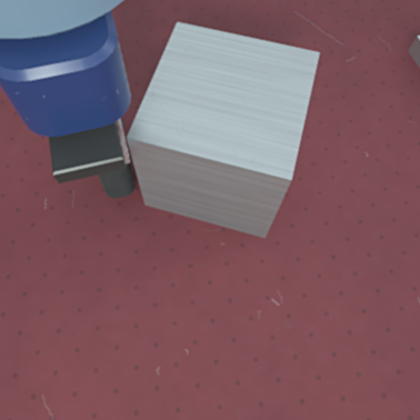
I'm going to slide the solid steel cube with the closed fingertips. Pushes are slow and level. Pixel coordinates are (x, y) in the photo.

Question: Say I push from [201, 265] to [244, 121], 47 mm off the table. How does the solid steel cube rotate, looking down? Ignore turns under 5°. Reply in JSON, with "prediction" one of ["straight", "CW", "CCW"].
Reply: {"prediction": "CCW"}
